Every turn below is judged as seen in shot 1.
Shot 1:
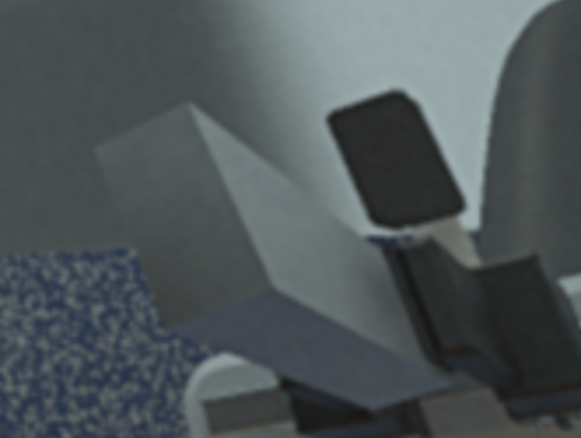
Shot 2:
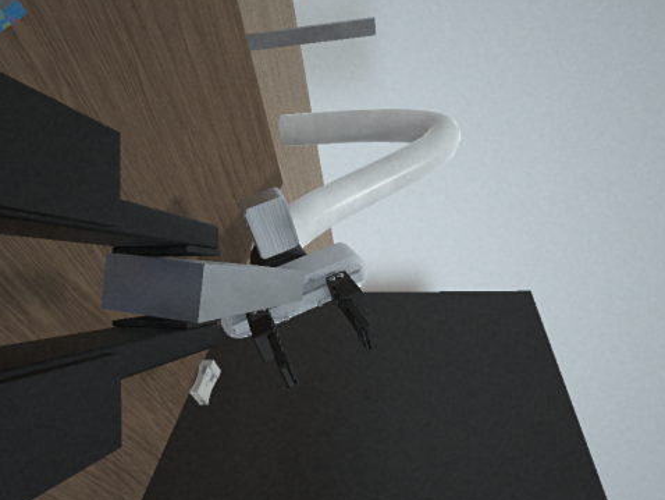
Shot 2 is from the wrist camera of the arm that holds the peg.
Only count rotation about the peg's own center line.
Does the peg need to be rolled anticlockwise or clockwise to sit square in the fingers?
clockwise
